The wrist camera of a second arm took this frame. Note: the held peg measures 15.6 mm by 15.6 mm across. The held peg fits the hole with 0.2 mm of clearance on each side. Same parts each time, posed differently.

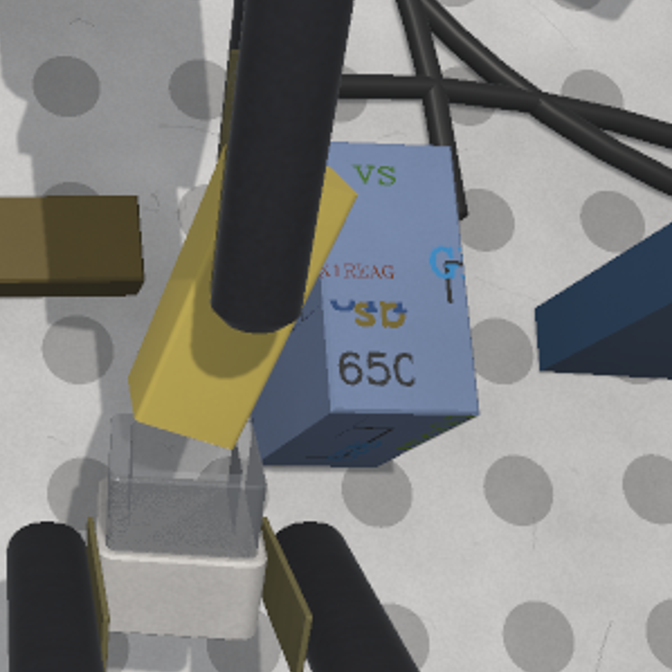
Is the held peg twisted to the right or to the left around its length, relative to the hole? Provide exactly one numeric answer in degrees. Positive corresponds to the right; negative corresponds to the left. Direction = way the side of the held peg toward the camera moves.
4

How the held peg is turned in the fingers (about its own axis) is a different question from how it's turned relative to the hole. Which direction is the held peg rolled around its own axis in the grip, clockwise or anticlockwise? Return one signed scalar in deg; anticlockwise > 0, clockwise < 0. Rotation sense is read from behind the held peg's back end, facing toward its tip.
6

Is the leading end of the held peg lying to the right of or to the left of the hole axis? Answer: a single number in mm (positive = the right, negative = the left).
-1
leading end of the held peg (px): (178, 411)
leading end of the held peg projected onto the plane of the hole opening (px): (176, 441)

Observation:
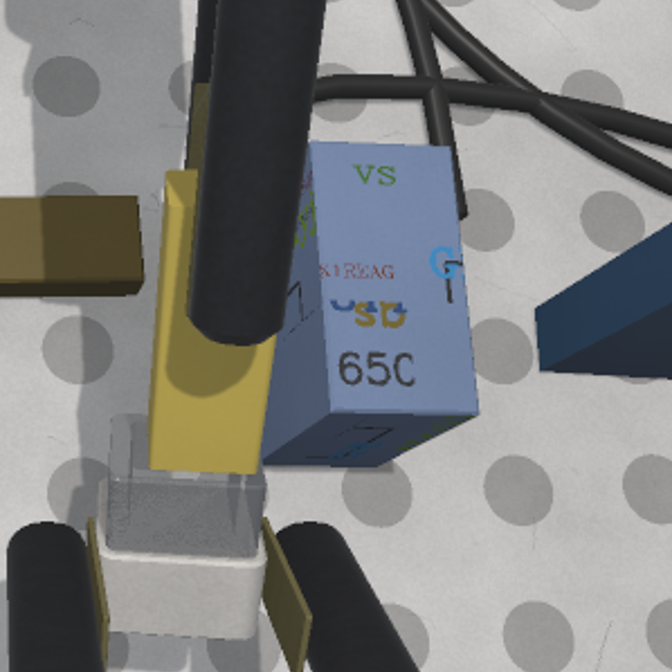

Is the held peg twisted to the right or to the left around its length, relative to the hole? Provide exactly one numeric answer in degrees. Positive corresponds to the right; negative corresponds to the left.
0

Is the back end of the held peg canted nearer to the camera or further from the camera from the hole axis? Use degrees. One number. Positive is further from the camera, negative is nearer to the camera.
-4

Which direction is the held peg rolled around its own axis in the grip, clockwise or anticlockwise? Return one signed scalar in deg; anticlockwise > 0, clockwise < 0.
0

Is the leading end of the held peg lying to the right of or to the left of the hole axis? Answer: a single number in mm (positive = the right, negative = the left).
2
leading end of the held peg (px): (200, 444)
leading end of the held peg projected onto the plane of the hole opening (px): (199, 449)

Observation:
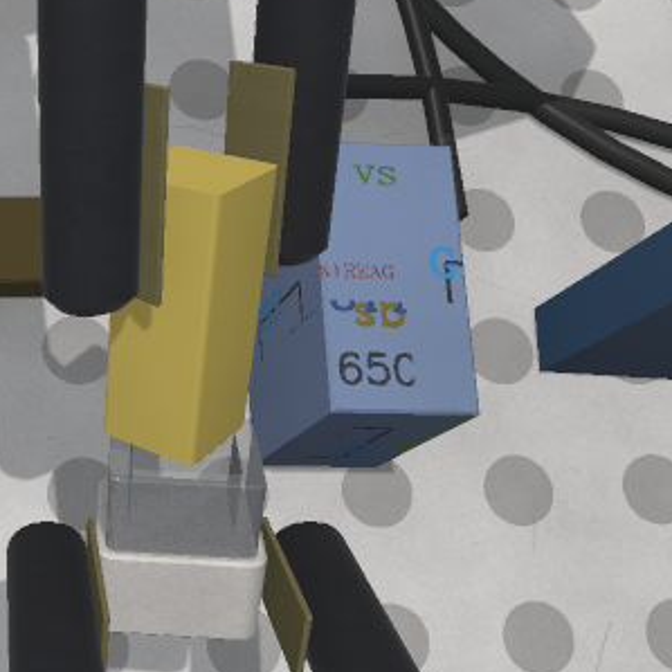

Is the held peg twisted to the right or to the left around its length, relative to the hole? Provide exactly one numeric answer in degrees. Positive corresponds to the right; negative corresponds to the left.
-34

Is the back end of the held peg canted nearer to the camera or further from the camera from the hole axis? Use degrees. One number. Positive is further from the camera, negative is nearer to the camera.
-4

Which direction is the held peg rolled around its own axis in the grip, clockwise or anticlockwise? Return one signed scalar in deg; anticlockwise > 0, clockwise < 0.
19

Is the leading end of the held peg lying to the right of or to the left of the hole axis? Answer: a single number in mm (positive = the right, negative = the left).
-2
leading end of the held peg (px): (174, 428)
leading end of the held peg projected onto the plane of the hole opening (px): (172, 448)

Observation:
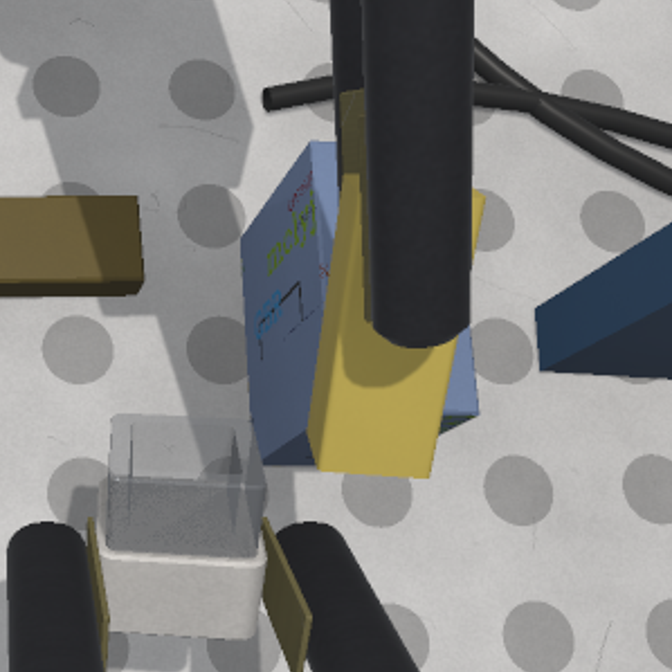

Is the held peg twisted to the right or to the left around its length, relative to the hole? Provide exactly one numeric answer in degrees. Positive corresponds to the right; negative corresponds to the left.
-3

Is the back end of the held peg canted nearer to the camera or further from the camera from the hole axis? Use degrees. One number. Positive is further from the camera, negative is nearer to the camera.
4

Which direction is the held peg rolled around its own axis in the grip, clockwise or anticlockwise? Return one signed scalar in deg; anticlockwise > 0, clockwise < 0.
0

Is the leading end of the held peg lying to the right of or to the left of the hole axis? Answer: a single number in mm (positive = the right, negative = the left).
26
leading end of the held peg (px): (365, 453)
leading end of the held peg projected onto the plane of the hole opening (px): (364, 457)
